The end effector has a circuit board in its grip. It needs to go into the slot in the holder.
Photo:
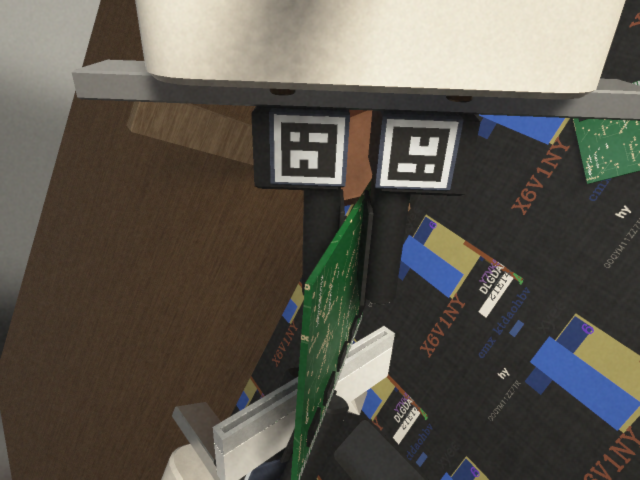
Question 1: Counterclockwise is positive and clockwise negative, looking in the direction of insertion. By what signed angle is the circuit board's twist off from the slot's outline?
+31°

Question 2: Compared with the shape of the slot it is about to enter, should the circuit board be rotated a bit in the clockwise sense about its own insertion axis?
Yes

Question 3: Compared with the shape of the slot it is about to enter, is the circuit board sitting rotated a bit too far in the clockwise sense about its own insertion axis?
No

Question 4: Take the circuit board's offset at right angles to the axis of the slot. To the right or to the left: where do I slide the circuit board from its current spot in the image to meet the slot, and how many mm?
To the left, 6.3 mm

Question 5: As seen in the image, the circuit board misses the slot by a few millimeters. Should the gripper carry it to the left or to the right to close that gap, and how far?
To the left, 6.3 mm

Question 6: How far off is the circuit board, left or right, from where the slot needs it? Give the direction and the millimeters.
6.3 mm right

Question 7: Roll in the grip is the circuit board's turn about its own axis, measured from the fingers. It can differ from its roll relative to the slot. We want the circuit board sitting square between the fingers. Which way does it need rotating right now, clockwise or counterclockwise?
It needs rotating counterclockwise, by 17°.

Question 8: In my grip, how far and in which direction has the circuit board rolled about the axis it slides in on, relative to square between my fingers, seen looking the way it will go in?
17° clockwise

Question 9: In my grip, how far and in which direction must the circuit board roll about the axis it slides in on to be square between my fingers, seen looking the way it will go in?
17° counterclockwise

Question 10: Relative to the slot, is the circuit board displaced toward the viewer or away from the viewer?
Toward the viewer

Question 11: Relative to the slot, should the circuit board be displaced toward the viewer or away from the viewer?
Away from the viewer

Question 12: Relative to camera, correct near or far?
Far
